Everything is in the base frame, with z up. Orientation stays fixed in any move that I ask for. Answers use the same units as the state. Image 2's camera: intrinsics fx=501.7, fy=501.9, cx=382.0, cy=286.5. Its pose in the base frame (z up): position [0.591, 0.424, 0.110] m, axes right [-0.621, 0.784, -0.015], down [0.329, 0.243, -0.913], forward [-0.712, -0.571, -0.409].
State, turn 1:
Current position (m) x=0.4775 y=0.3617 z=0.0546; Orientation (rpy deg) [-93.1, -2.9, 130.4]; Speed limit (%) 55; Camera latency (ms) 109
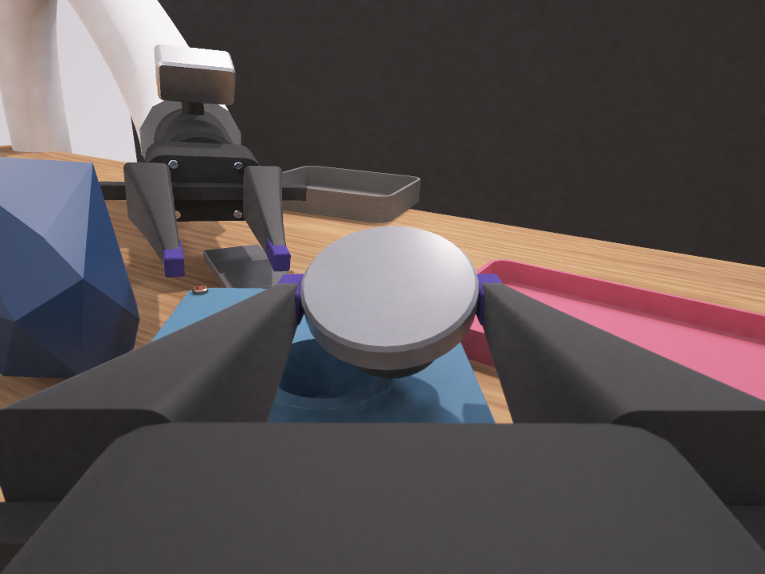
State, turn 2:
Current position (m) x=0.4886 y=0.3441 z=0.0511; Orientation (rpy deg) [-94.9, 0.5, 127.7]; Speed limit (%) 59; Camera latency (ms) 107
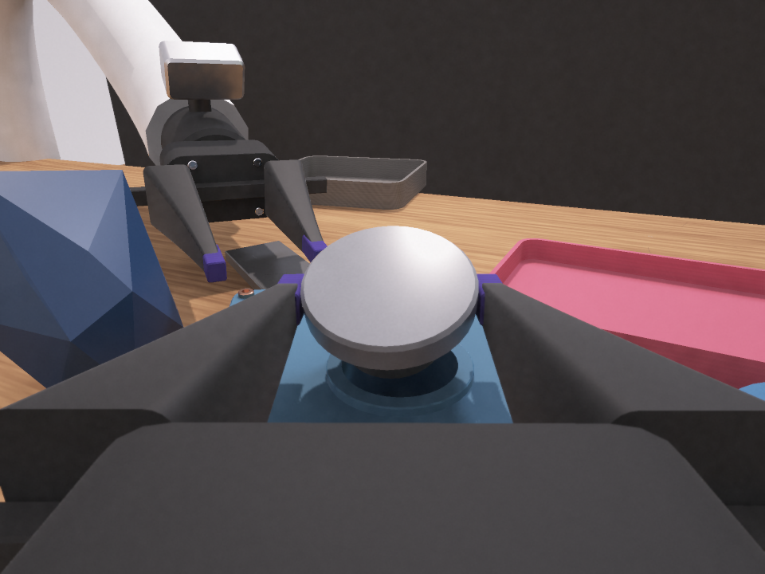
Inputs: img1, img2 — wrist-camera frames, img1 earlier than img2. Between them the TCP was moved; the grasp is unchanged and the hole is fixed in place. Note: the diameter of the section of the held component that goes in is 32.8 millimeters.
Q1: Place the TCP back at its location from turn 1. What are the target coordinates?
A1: x=0.4775 y=0.3617 z=0.0546

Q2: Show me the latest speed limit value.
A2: 59%

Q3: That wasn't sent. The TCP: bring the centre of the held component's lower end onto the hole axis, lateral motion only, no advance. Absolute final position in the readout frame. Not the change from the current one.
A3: x=0.4899 y=0.3477 z=0.0511
